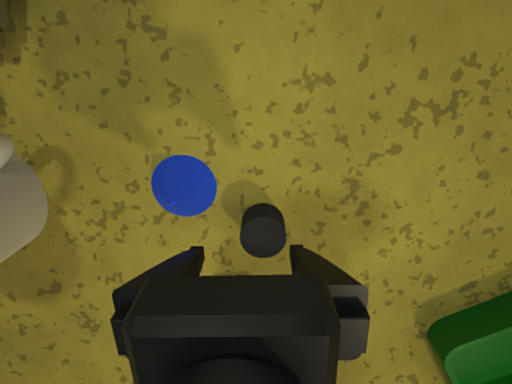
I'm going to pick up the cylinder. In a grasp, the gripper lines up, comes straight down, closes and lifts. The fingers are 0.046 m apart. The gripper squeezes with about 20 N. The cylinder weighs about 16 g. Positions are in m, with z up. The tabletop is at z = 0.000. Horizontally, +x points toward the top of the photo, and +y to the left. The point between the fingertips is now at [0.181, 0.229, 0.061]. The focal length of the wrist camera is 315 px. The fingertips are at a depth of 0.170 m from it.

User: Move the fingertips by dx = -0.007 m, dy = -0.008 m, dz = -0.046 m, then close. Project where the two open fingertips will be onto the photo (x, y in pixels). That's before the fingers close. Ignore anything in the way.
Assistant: [228, 225] and [295, 224]

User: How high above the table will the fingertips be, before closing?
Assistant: 0.015 m

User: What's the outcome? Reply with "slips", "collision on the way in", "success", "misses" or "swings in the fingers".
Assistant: success
